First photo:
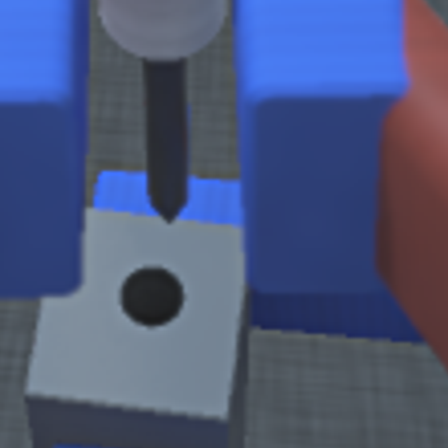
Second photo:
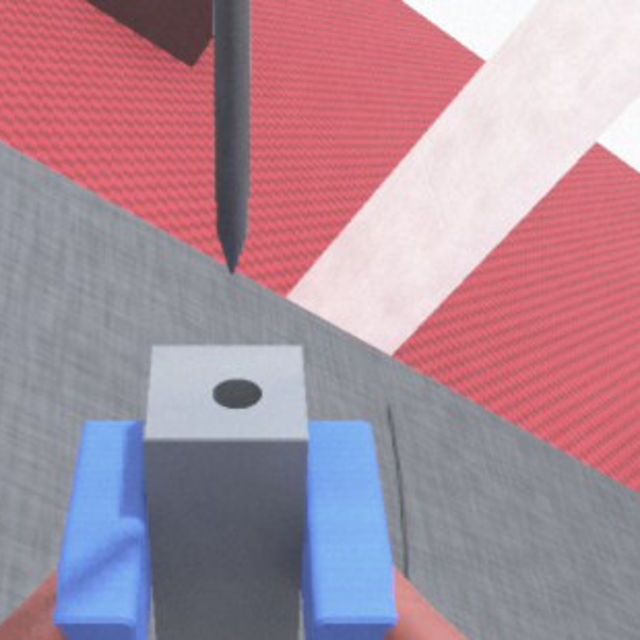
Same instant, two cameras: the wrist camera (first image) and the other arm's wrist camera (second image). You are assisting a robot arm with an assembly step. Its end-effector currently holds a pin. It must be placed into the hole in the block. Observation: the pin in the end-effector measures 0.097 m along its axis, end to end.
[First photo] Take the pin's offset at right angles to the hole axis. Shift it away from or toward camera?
Away

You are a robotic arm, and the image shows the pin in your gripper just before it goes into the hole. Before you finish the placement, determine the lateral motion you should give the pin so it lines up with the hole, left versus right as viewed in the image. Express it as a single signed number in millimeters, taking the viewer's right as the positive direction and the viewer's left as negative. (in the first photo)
-1.8 mm

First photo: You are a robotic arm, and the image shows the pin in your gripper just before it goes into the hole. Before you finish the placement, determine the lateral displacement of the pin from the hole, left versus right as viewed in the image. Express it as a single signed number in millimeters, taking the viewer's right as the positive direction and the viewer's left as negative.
+1.8 mm

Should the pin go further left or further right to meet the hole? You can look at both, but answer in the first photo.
left
